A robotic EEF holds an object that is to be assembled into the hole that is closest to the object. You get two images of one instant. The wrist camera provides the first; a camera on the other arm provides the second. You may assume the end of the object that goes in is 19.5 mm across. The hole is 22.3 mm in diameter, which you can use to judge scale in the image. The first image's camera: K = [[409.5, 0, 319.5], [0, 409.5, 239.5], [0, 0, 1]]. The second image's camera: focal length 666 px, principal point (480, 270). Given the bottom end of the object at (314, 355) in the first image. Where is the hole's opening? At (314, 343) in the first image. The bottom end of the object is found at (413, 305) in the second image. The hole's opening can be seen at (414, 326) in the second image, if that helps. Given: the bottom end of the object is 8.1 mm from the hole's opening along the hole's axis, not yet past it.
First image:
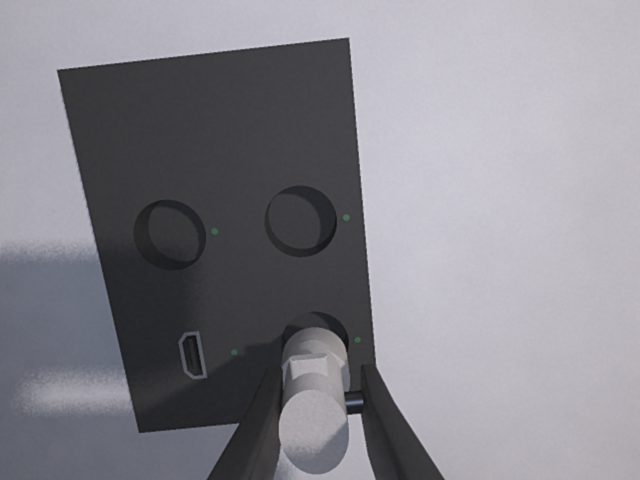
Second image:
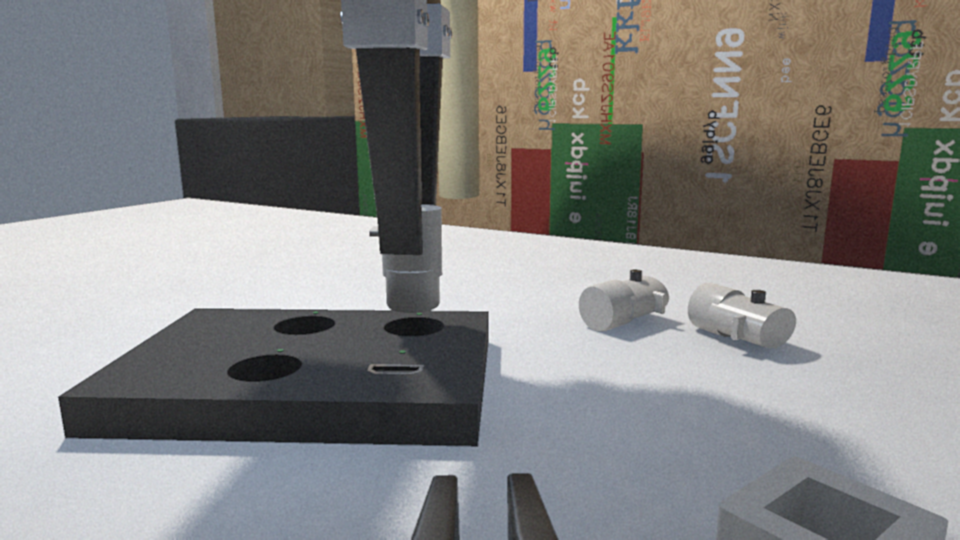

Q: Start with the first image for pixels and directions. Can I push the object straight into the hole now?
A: Yes. It's lined up and straight, so slide it straight in.
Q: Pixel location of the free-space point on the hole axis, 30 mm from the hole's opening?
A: (314, 397)
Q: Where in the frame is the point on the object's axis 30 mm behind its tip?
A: (314, 417)
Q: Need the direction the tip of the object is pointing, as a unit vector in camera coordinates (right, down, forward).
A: [-0.01, -0.21, 0.98]
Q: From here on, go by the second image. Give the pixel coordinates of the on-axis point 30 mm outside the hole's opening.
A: (411, 245)
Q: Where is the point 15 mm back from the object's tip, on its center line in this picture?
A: (412, 264)
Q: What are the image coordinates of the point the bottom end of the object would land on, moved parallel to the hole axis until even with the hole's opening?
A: (414, 326)
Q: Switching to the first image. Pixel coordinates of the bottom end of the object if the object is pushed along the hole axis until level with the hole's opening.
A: (314, 343)
